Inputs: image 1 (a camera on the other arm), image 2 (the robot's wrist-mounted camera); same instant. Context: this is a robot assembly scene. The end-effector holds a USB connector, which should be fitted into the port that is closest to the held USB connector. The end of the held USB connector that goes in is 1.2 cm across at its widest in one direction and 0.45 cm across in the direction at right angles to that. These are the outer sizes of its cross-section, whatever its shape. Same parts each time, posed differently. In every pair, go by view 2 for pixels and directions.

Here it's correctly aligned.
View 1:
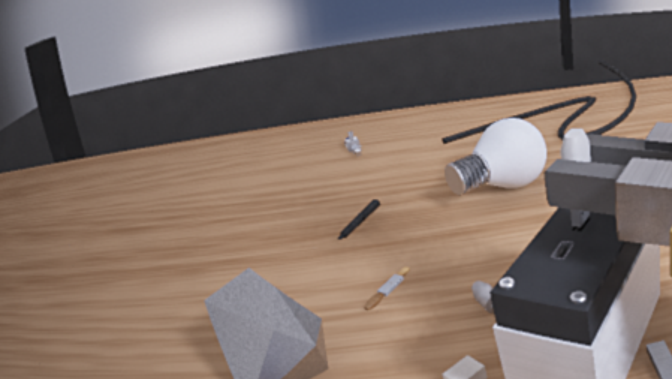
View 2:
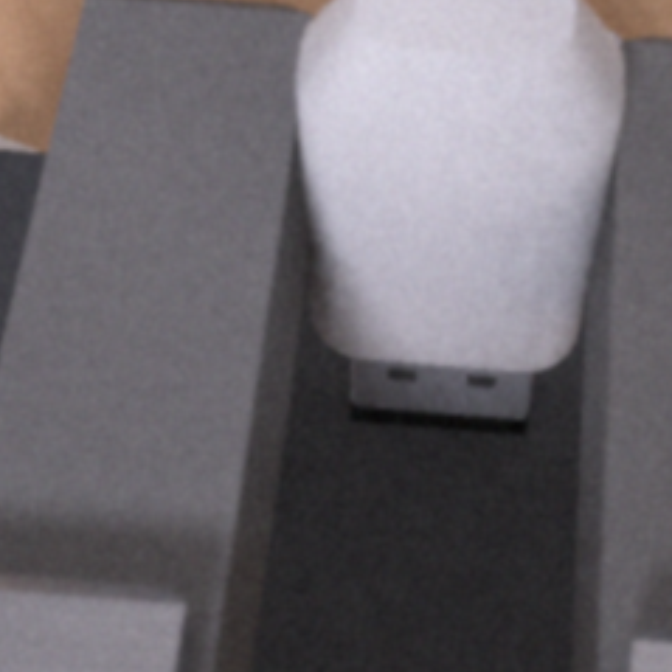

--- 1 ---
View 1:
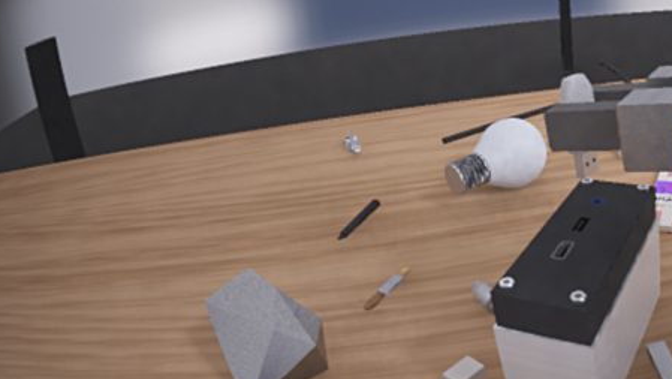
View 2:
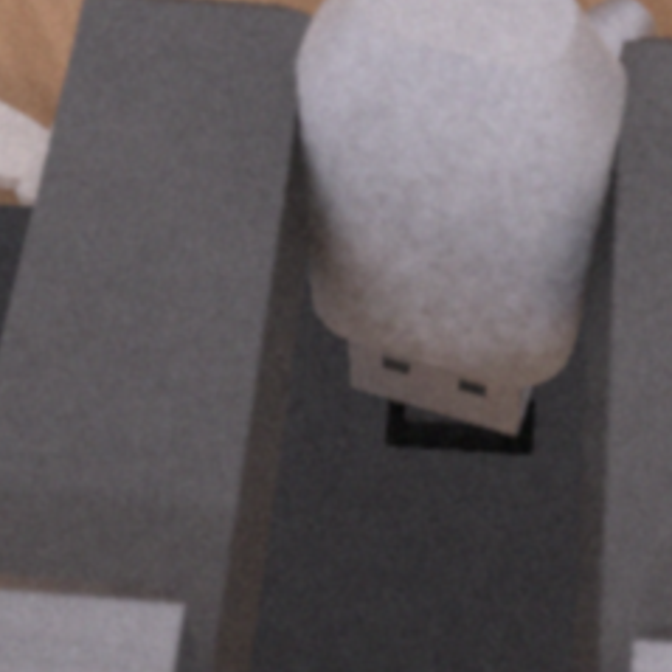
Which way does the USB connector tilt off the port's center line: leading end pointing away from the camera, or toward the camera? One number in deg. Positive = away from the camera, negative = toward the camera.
-6
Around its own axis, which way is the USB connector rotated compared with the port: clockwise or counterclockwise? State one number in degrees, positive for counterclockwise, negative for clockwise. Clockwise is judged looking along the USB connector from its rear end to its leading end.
-13
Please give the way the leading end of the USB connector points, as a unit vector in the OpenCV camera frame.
[-0.06, 0.55, 0.83]

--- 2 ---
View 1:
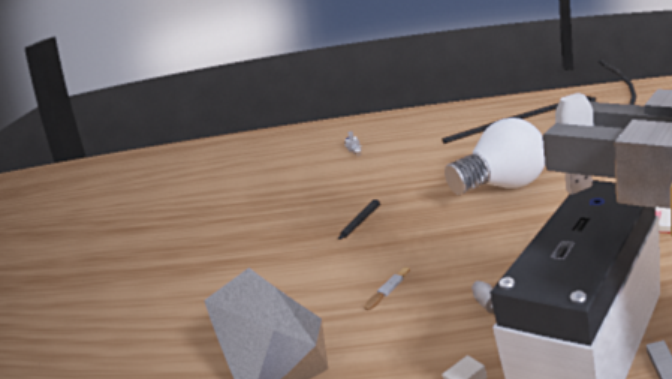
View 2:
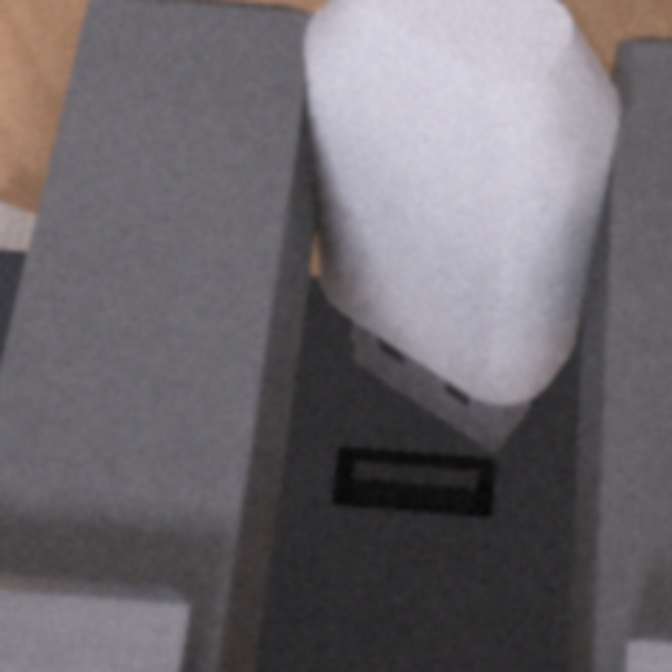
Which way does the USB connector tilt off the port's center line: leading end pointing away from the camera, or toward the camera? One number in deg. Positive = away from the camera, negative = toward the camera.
0
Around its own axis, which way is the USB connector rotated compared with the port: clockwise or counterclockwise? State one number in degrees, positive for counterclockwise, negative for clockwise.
-30
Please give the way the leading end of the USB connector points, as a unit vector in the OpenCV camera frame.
[-0.06, 0.55, 0.83]
